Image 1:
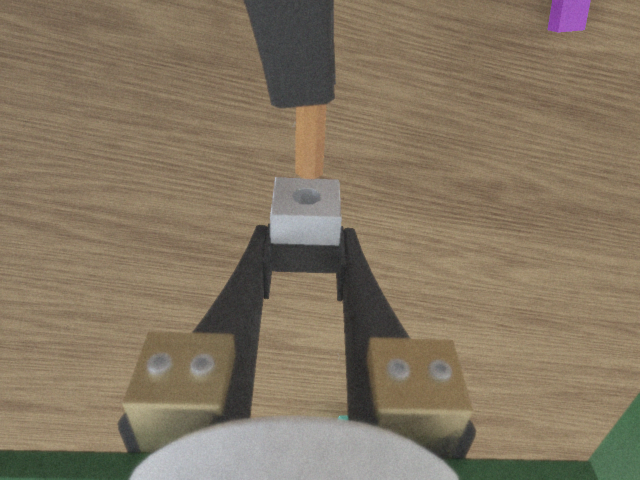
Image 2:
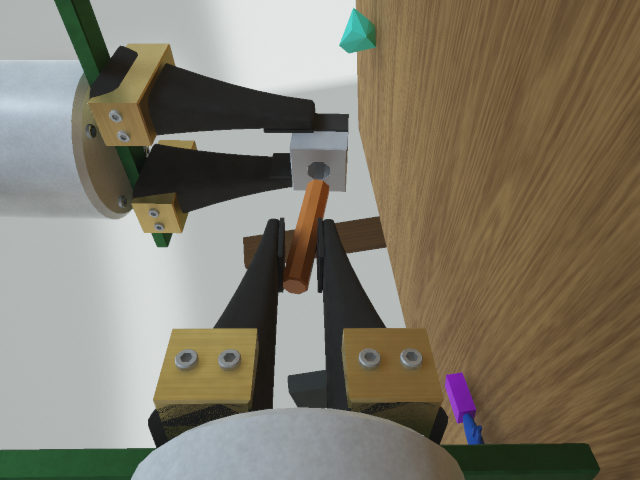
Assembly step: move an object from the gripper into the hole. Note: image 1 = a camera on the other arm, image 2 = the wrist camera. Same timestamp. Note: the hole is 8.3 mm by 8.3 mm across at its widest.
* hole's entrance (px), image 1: (306, 196)
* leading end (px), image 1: (309, 172)
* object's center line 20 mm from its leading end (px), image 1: (311, 111)
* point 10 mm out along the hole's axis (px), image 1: (307, 167)
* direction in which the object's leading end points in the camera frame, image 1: [-0.04, 0.71, 0.71]
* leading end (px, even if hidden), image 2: (318, 187)
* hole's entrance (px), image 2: (318, 171)
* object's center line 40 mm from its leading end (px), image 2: (297, 273)
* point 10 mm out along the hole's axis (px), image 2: (316, 189)
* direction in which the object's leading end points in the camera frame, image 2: [0.16, -0.73, 0.67]
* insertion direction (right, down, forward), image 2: [0.07, -0.74, 0.67]
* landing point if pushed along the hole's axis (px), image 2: (320, 172)
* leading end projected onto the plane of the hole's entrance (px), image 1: (308, 195)

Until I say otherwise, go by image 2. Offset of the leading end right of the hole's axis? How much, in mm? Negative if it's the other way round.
1

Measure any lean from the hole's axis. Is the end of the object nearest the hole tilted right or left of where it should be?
right

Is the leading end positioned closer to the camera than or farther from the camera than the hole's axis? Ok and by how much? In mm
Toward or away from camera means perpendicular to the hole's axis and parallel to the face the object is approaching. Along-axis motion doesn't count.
farther, 1 mm

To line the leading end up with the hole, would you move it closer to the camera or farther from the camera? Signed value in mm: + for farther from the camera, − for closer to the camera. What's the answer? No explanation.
-1

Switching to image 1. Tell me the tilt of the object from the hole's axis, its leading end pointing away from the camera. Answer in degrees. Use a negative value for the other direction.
5

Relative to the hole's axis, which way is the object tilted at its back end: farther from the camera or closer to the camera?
closer

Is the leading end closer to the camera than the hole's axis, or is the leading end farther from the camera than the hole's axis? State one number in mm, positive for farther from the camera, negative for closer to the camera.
1
